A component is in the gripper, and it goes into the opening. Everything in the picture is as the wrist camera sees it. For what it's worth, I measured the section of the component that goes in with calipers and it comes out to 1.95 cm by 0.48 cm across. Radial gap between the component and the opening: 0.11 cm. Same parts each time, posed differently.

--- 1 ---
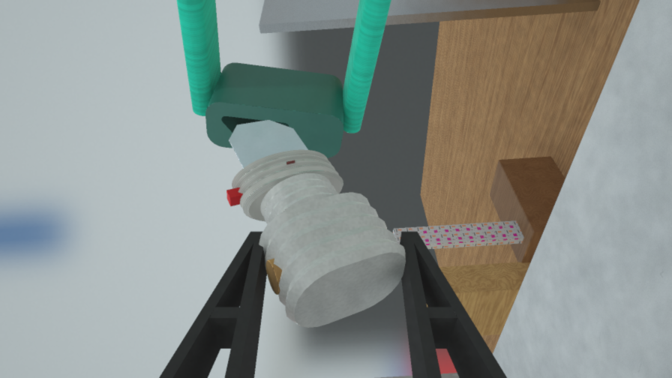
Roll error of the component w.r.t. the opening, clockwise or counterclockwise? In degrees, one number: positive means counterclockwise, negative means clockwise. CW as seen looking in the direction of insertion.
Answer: 1

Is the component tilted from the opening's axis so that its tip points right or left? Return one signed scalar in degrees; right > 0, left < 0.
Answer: -26

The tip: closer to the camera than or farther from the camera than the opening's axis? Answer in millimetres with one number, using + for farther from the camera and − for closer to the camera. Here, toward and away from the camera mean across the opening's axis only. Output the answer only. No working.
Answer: -7.0

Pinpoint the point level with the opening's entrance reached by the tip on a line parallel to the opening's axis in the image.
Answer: (257, 110)

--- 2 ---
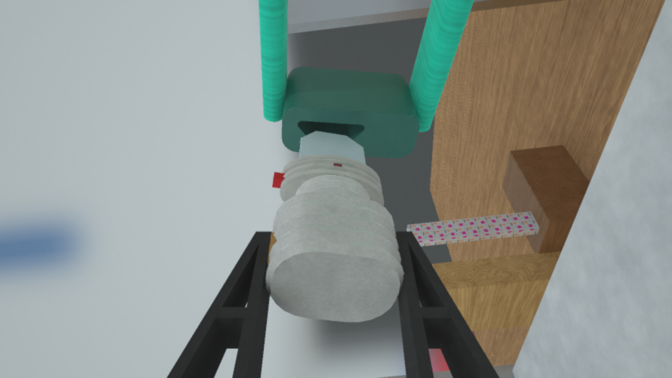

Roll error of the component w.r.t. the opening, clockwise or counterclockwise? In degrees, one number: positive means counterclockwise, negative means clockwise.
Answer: -6

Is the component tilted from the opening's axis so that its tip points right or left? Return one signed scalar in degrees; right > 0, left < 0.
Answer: 0

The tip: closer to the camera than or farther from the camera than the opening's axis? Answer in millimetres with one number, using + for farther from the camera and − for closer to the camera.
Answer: 0.1

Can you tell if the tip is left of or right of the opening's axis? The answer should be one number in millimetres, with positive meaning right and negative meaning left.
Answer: 0.0

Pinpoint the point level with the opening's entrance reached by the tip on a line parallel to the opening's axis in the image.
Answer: (330, 132)

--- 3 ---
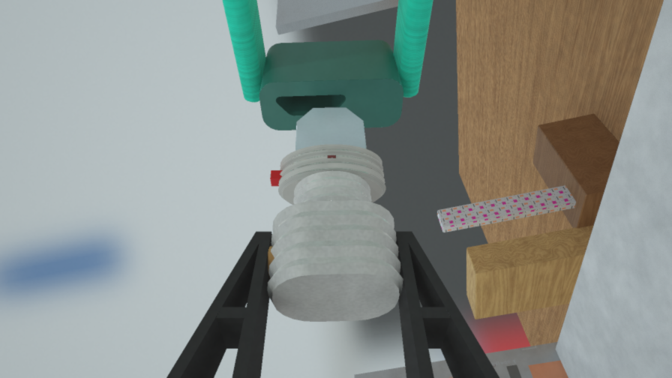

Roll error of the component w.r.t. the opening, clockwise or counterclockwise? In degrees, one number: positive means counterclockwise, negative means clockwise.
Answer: -1

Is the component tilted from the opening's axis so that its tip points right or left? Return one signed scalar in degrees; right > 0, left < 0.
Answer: 0

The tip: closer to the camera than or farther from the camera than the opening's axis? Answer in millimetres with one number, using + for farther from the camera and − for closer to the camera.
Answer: -0.5

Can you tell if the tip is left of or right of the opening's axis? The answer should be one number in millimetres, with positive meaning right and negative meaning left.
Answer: 5.7

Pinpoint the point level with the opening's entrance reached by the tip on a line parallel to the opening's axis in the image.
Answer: (329, 104)

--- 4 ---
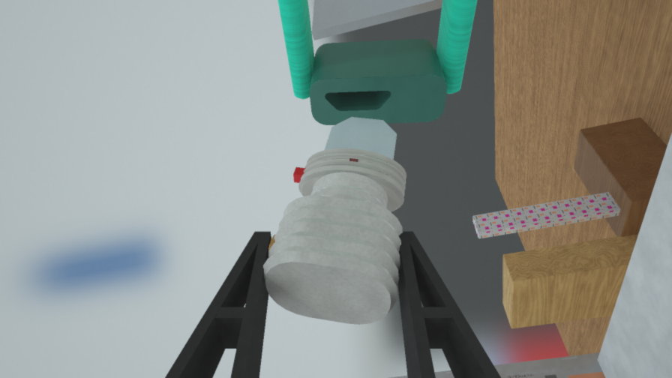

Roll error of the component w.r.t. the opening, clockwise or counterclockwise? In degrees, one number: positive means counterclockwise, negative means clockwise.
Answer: -4

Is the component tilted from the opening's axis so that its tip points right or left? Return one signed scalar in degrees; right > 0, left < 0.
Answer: 9

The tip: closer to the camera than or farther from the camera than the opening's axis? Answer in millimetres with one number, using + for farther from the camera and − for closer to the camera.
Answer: 0.4

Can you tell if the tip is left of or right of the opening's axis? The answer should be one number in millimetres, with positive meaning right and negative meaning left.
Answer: 2.7

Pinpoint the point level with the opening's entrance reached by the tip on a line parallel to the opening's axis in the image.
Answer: (366, 102)

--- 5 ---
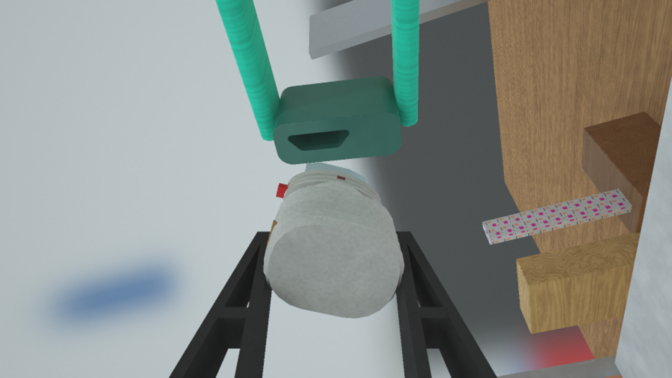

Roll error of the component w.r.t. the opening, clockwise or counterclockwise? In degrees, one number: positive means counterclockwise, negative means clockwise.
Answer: -21

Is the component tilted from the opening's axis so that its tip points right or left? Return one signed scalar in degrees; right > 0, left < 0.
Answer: 0

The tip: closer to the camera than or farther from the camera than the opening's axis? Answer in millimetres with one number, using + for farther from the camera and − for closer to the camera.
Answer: 3.1

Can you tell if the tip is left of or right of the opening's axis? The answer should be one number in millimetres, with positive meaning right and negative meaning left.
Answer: 5.5

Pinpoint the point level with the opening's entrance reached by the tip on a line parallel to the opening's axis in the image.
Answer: (334, 148)

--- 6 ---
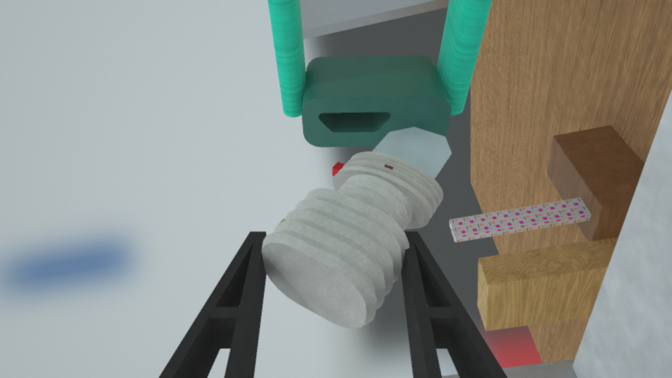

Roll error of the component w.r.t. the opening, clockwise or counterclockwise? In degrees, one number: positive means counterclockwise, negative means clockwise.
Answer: -1

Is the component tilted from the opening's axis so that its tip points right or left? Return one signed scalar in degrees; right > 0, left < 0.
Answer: 31

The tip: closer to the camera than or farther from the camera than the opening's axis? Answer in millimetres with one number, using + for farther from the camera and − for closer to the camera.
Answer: 7.3

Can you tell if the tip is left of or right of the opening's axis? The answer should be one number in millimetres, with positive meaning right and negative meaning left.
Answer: 21.4

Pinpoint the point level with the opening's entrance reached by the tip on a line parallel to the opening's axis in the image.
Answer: (427, 129)

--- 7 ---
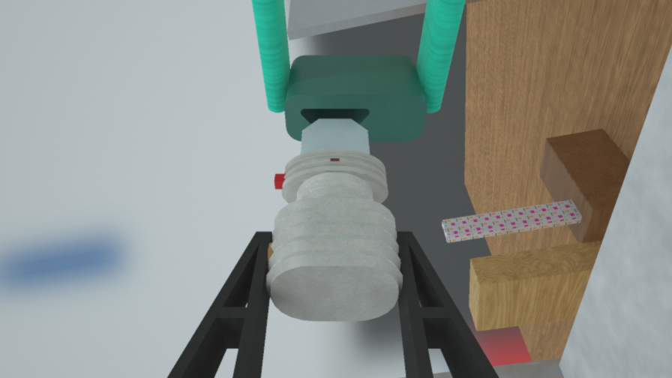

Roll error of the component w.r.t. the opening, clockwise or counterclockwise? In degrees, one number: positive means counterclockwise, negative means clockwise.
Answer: 0

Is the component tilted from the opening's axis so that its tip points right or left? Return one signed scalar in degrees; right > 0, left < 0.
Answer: 0

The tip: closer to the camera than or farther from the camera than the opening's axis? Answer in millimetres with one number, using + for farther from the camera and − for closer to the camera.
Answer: 0.0

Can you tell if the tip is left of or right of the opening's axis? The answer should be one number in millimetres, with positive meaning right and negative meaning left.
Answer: 0.0

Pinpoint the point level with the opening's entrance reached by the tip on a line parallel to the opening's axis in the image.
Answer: (335, 118)

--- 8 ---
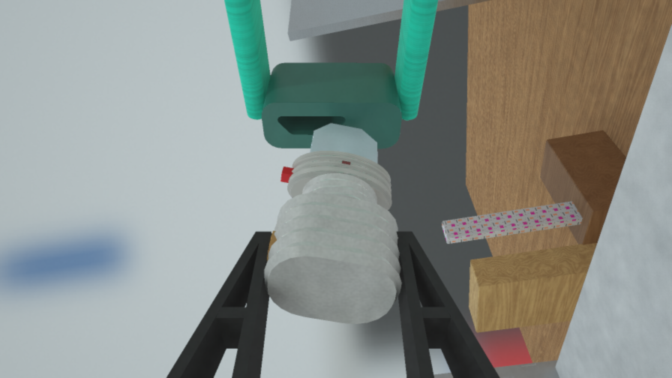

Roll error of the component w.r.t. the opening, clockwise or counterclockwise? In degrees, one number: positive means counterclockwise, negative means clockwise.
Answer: -10

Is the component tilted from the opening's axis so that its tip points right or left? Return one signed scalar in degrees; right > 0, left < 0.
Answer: 3

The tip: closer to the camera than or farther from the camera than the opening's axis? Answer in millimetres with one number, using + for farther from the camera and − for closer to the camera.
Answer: -0.6

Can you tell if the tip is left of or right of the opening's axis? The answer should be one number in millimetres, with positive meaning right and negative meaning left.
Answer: 10.9

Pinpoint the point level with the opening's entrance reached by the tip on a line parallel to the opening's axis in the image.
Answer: (345, 125)
